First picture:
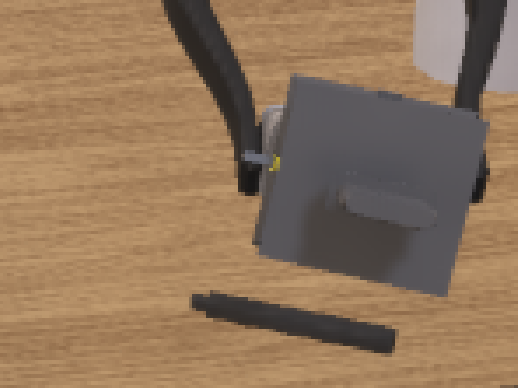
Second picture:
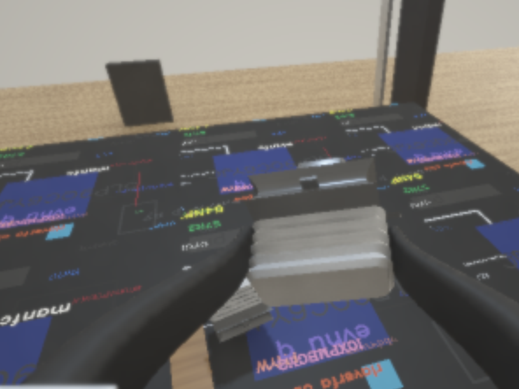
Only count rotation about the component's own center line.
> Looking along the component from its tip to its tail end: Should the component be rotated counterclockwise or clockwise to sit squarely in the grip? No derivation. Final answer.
Counterclockwise
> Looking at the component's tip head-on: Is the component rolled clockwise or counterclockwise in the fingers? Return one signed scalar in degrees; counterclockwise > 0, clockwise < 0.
-11
